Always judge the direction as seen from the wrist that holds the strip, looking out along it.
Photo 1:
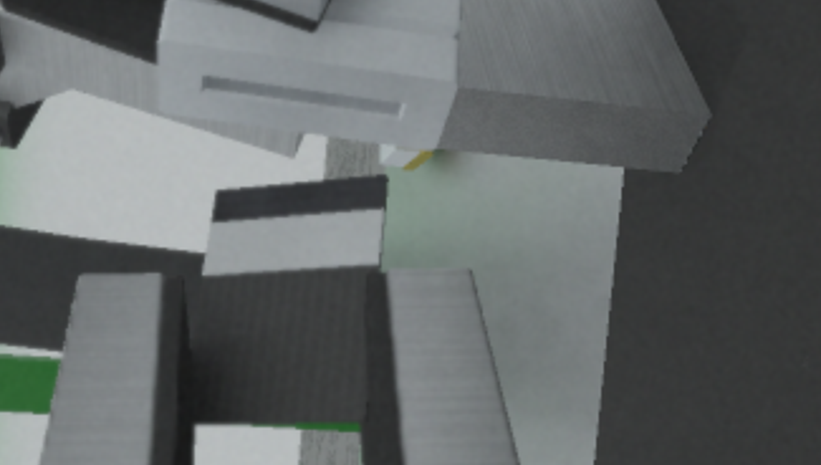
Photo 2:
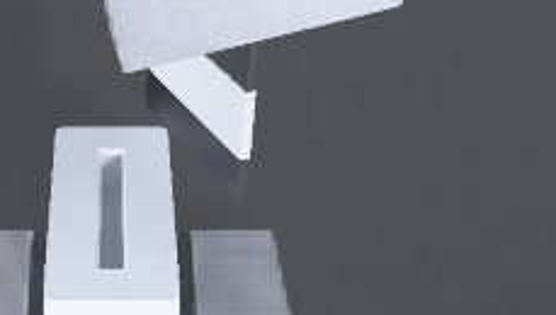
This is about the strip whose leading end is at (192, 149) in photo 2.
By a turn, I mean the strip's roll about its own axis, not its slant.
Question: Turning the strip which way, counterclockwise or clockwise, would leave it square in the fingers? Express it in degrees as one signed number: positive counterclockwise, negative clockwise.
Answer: -18

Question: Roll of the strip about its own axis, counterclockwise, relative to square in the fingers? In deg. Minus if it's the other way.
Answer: 18
